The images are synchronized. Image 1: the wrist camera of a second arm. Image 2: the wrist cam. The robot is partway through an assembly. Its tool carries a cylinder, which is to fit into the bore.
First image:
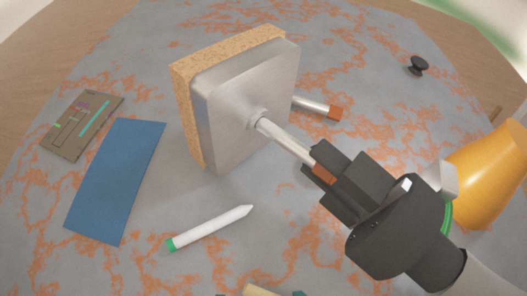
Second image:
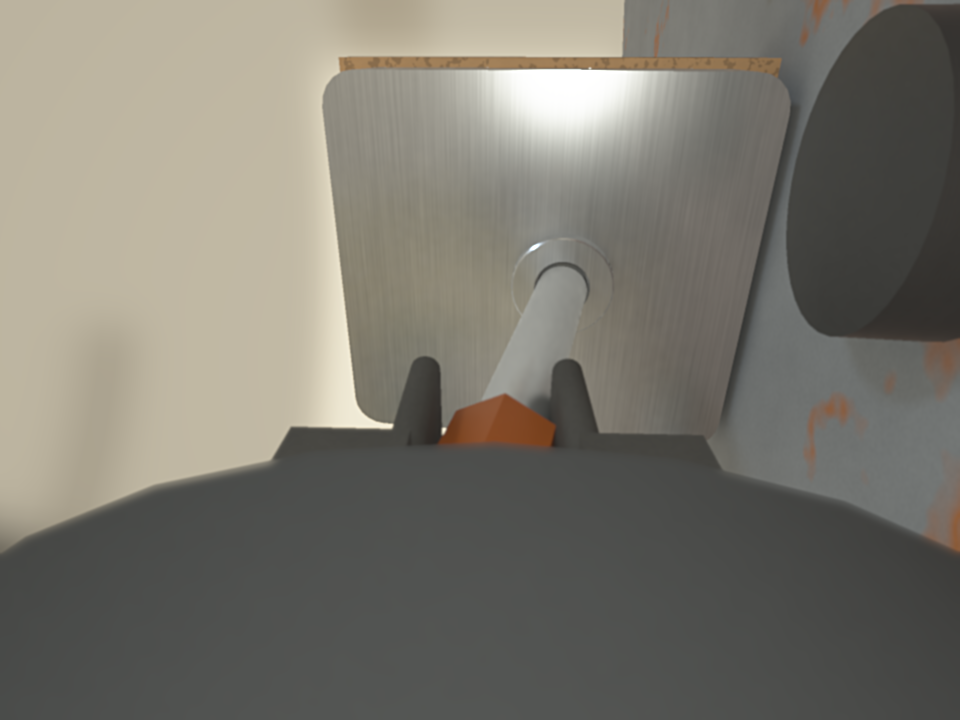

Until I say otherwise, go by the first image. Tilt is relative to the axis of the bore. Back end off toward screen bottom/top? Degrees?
Toward screen top, 2.7°

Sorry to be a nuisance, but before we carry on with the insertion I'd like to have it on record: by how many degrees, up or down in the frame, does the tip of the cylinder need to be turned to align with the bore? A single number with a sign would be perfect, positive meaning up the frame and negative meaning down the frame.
+2.7°

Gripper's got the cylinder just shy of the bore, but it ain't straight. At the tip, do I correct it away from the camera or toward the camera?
Toward

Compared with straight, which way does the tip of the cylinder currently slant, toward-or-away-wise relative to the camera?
Away from the camera

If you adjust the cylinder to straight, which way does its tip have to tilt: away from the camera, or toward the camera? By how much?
Toward the camera, 7.2 degrees
